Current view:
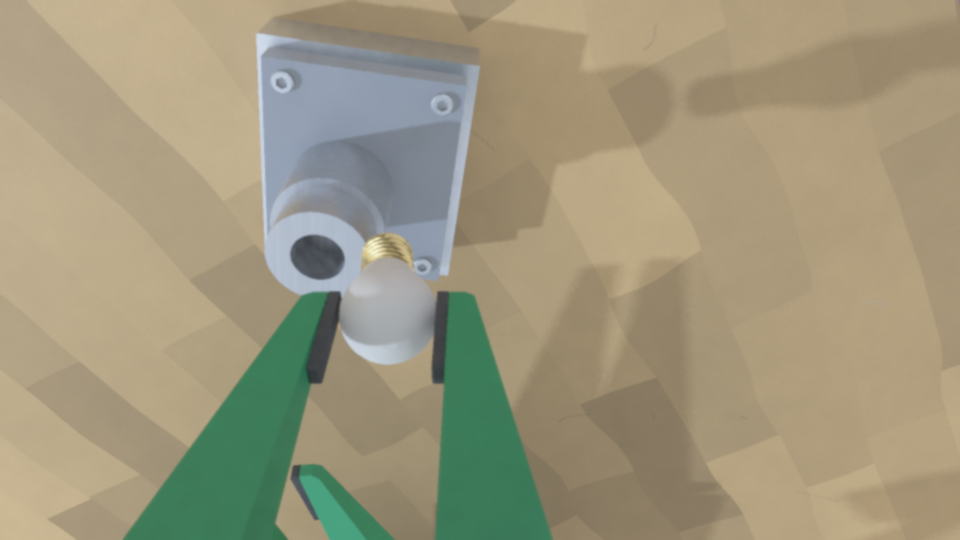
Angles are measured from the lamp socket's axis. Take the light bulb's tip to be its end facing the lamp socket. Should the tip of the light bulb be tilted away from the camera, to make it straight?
No
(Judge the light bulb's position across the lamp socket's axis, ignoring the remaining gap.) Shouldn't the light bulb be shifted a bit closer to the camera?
No
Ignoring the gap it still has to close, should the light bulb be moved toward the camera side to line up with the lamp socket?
No
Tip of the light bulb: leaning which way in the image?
Left
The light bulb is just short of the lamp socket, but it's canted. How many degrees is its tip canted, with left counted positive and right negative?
+6°
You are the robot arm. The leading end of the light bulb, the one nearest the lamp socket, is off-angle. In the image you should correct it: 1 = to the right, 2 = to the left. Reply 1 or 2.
1
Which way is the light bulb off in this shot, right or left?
It's off to the right.
